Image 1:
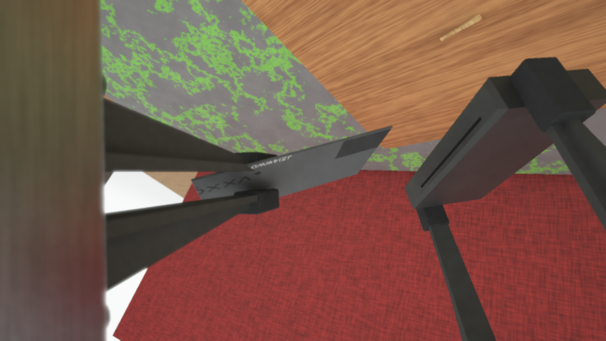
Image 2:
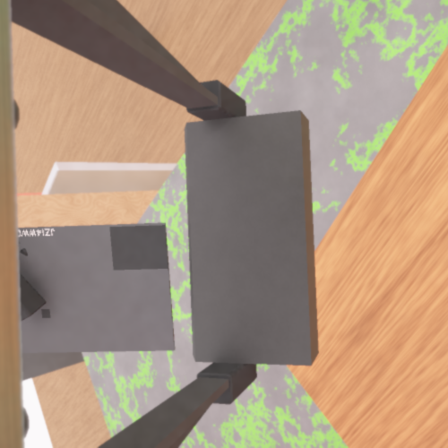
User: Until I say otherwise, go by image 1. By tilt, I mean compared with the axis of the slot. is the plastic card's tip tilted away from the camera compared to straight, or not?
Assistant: yes
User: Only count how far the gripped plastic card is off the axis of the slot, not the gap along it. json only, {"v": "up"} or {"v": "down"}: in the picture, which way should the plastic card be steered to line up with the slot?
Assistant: {"v": "down"}
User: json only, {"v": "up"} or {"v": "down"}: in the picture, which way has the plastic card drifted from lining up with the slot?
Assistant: {"v": "up"}
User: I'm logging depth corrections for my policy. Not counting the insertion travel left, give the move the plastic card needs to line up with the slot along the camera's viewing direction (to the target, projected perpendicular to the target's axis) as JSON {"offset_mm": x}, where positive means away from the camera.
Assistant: {"offset_mm": -30.5}
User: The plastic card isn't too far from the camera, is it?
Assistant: Yes, it is.
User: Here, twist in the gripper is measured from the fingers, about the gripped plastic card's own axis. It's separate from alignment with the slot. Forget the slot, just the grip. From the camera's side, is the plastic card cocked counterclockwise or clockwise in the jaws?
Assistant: counterclockwise
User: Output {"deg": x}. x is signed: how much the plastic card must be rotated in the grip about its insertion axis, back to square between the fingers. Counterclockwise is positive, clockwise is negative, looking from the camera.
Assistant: {"deg": -22.4}
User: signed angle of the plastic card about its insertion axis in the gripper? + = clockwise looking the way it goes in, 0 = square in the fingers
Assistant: -22.4°
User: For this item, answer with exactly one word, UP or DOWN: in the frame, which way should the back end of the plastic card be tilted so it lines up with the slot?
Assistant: UP
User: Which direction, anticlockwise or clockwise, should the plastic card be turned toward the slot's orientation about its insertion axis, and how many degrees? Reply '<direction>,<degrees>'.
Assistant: anticlockwise,7.6
